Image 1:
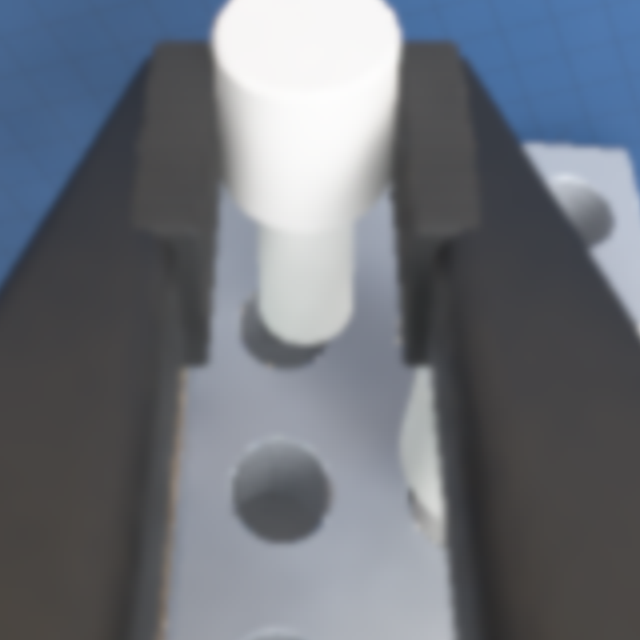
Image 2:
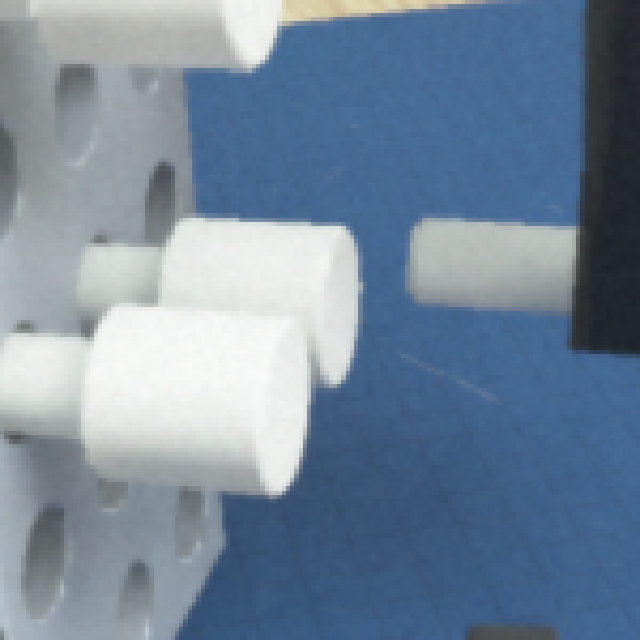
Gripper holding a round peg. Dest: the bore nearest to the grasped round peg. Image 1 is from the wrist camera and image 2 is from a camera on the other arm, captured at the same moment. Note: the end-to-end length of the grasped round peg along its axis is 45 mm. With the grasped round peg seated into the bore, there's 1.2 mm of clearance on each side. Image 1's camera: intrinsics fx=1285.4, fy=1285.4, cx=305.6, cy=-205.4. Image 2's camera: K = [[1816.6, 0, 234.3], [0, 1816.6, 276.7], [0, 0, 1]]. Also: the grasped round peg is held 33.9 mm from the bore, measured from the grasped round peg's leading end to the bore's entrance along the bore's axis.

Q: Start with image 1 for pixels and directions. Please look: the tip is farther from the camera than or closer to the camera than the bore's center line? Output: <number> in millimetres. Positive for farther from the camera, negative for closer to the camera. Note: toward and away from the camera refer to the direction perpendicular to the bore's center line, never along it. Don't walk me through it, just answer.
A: +5

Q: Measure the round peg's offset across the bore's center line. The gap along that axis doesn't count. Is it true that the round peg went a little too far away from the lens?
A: Yes

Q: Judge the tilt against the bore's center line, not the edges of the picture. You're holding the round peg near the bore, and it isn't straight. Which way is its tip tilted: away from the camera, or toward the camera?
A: toward

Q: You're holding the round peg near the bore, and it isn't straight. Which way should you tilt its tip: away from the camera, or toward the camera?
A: away

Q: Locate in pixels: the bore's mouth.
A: [281, 489]

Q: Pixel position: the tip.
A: [306, 309]

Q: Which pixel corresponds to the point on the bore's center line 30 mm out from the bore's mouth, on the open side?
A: [303, 364]

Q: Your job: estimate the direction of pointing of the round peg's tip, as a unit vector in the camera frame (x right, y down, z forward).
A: [0.00, 0.85, 0.53]

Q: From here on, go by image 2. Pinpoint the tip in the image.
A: [411, 260]

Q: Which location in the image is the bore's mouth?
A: [163, 212]

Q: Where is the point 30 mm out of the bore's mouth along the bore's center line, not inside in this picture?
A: [380, 225]

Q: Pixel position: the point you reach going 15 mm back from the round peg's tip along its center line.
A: [527, 268]

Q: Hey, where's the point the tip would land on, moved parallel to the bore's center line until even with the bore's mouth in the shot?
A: [166, 244]

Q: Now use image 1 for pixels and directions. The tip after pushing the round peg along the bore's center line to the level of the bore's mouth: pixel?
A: [281, 453]

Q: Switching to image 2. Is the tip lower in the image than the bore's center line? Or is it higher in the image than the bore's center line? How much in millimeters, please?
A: 4 mm lower

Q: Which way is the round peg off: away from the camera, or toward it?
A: away
